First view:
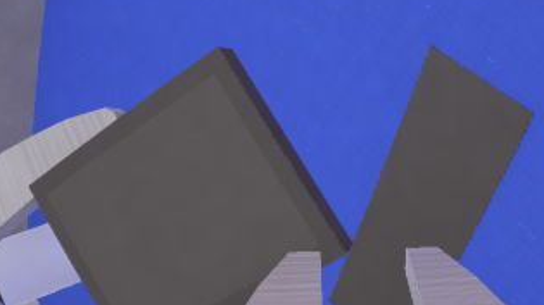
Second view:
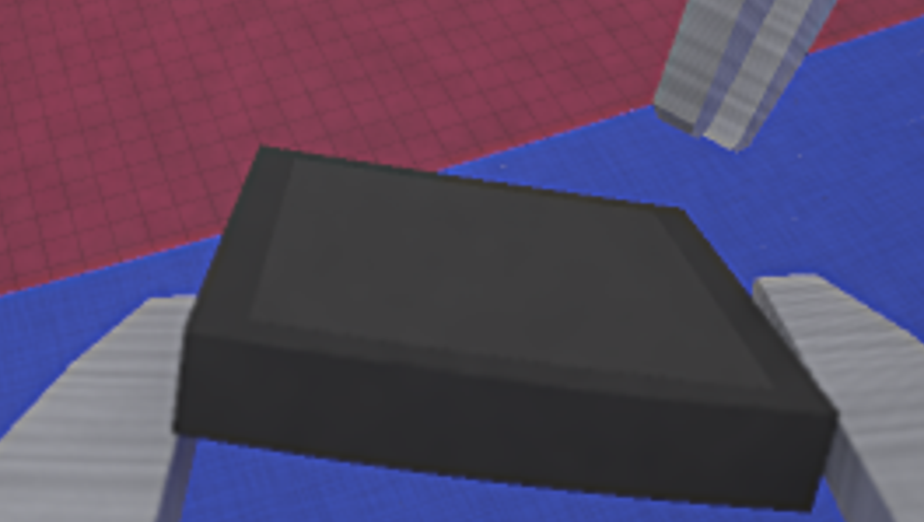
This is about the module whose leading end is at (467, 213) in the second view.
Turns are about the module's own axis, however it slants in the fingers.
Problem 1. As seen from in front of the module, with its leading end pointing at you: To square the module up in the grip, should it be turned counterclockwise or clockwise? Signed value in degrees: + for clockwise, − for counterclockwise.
11

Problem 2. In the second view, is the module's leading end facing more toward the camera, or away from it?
away
